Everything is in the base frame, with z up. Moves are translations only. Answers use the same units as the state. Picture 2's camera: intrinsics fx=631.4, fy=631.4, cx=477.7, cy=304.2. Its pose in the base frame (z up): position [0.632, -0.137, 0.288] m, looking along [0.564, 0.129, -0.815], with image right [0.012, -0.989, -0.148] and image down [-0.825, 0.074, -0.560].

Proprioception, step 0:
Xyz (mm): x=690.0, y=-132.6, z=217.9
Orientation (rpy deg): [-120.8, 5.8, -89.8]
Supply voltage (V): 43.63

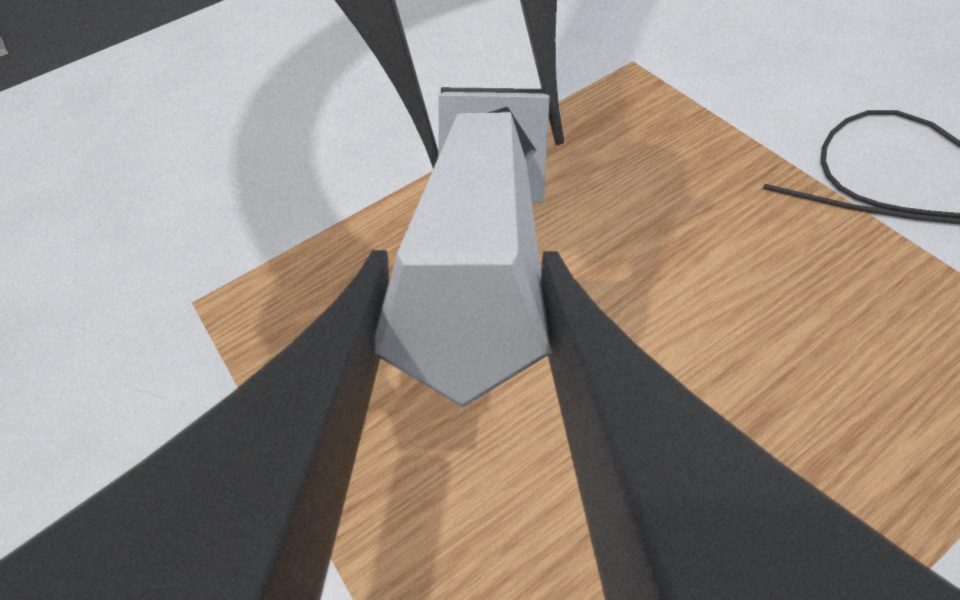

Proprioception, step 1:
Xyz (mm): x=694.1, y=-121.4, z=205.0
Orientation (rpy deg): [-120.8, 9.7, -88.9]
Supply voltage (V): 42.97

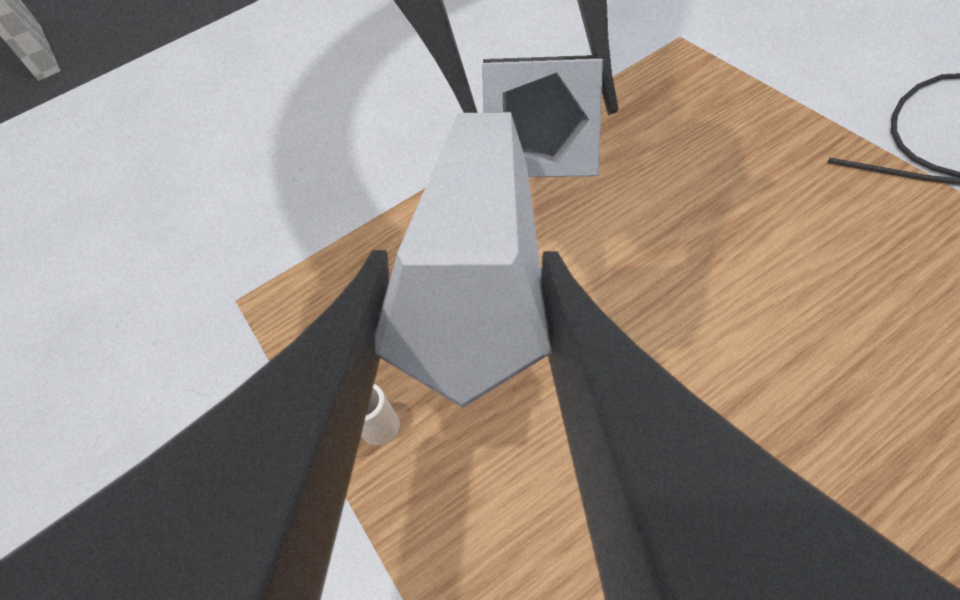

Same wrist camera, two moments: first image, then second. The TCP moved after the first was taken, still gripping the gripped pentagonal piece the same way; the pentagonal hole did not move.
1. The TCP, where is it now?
x=694.1, y=-121.4, z=205.0
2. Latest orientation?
[-120.8, 9.7, -88.9]
